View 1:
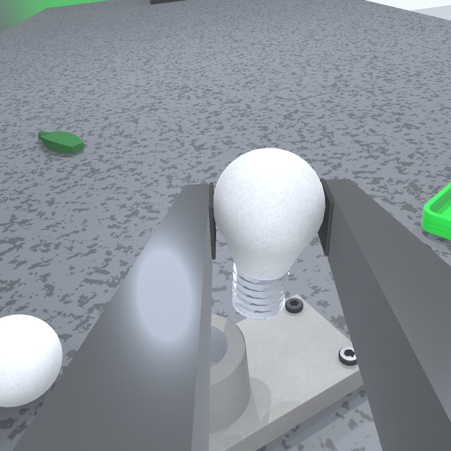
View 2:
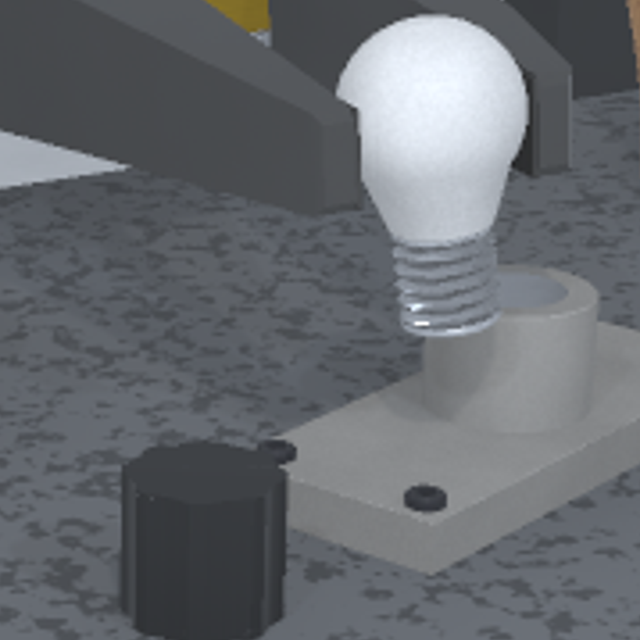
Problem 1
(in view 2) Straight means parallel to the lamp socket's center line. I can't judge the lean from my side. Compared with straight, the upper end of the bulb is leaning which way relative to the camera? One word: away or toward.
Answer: toward
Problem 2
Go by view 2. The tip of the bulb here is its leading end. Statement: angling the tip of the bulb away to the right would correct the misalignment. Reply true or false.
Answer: false
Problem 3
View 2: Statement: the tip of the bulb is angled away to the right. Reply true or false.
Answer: true
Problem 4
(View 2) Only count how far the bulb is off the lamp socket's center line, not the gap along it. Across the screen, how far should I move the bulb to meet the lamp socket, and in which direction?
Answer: 10 mm to the right
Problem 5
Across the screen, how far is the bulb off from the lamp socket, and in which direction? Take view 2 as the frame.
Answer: 10 mm to the left
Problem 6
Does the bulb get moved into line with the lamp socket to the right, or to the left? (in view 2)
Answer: right
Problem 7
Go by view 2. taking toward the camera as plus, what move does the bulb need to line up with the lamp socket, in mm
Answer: -22 mm
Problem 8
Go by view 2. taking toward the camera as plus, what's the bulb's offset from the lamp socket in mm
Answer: +22 mm
